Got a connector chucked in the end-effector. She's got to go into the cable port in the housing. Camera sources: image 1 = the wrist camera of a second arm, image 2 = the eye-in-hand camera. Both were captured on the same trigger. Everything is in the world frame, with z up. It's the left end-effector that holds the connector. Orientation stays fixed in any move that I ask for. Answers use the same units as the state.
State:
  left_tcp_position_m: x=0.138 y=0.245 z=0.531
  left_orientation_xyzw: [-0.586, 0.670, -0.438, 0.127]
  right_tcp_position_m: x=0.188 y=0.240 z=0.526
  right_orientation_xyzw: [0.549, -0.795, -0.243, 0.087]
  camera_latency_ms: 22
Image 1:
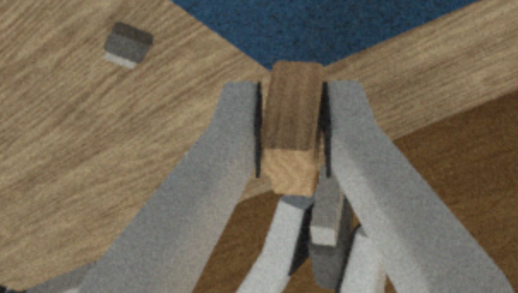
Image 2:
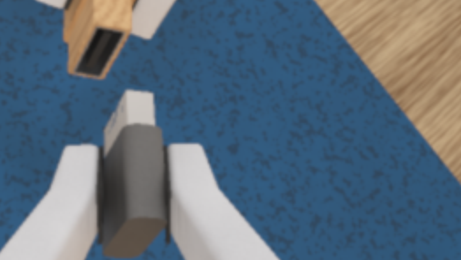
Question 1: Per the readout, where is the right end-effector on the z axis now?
0.526 m
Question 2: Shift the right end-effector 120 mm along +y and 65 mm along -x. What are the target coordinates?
x=0.123 y=0.360 z=0.526
